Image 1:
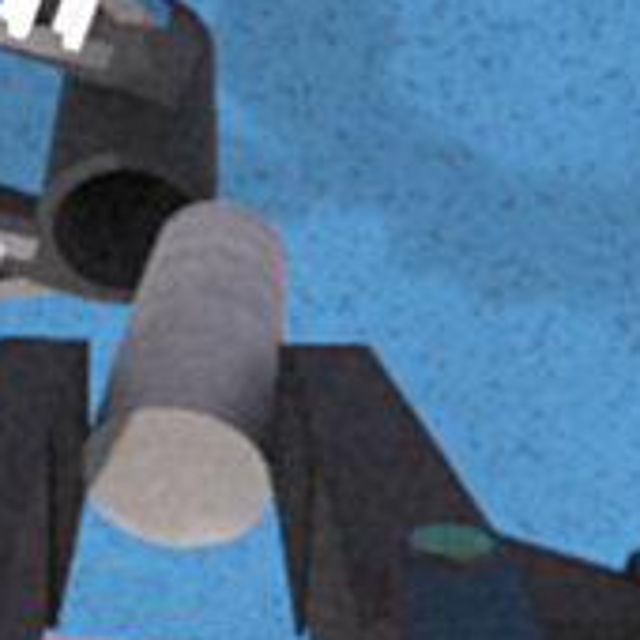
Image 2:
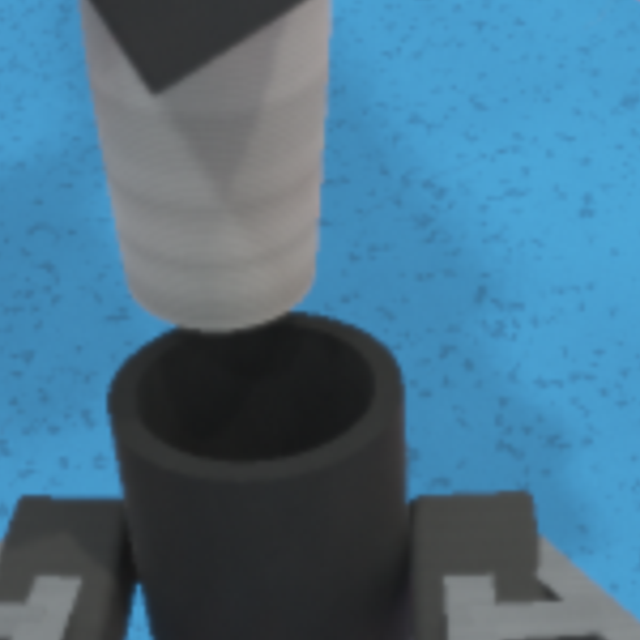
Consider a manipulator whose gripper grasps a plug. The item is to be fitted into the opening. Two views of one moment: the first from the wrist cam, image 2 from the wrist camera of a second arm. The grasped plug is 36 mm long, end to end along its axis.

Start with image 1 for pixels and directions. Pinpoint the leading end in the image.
[222, 256]
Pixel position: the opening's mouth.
[126, 231]
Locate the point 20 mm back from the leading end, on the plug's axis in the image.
[198, 369]
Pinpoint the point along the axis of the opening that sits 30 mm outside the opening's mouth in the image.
[112, 404]
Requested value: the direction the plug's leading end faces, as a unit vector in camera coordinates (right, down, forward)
[0.17, -0.58, 0.80]
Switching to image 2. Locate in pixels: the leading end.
[220, 270]
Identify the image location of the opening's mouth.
[254, 387]
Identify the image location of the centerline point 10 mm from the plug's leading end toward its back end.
[213, 159]
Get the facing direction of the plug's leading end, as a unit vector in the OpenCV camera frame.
[-0.01, 0.91, 0.42]
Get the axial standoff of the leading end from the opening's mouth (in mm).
3.7
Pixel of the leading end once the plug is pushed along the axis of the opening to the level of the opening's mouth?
[224, 310]
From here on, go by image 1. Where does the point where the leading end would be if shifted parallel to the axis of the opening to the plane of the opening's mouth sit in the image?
[221, 237]
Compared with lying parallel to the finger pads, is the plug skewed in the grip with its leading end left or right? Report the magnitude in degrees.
7 degrees right
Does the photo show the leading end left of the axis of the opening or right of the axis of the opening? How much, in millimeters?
10.9 mm right
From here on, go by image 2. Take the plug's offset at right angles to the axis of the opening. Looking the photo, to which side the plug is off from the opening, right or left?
Left
